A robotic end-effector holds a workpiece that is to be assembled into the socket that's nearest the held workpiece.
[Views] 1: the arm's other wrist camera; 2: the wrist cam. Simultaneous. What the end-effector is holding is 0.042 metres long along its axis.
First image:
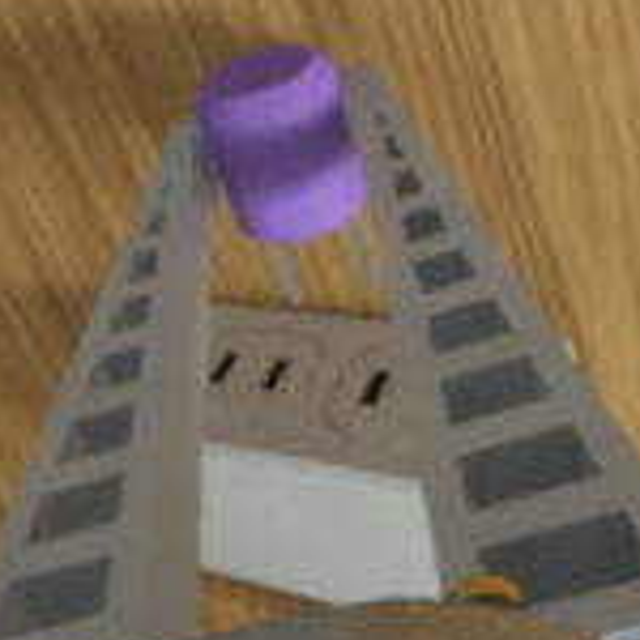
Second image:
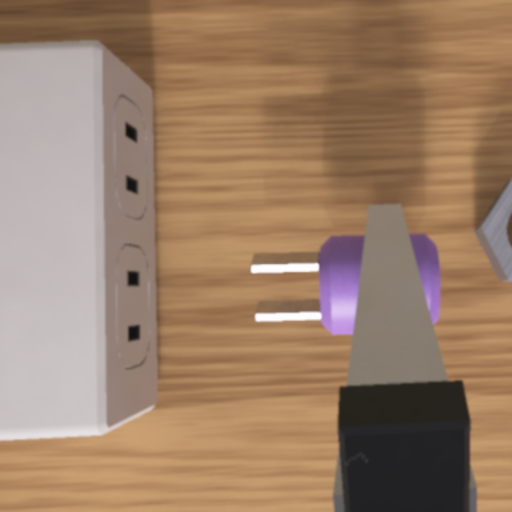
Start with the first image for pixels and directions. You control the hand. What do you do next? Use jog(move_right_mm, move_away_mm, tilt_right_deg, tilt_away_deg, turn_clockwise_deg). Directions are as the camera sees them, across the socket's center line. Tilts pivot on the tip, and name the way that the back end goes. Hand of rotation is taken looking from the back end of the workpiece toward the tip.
jog(4.9, 1.3, -2, -1, 30)
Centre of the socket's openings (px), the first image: [405, 392]
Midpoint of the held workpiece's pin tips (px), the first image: [333, 285]
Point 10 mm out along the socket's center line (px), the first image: [389, 351]
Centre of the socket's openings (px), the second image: [133, 305]
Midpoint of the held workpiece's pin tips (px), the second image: [254, 286]
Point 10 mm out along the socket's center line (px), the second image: [176, 303]
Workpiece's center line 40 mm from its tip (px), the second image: [427, 282]
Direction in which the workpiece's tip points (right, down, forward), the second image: [-1.00, 0.02, -0.06]
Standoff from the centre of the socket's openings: 2.9 cm
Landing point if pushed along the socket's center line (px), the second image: [127, 292]
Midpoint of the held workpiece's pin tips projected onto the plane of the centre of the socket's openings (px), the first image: [382, 407]
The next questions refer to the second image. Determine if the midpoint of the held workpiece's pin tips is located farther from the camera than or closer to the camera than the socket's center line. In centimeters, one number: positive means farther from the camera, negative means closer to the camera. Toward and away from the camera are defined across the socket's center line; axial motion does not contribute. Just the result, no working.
-0.4
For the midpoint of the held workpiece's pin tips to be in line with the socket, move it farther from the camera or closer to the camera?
Farther
